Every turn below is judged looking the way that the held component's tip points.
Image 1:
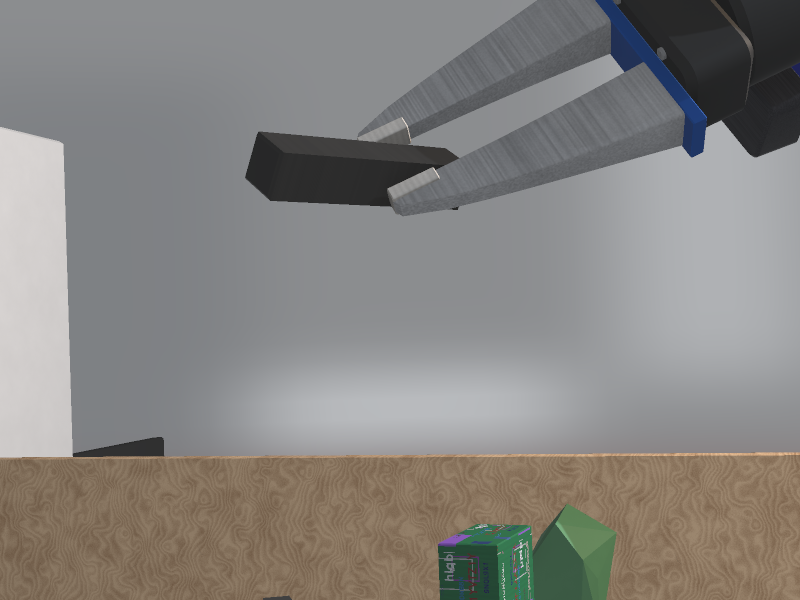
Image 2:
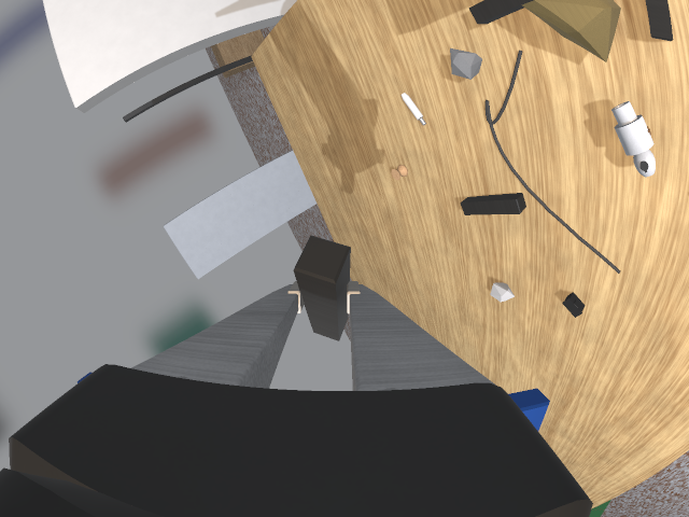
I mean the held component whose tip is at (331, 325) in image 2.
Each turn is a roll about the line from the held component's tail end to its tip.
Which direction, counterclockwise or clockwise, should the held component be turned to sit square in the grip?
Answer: counterclockwise
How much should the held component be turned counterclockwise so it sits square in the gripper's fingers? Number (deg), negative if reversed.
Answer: 19
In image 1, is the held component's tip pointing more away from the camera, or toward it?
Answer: toward
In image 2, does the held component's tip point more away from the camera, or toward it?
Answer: away
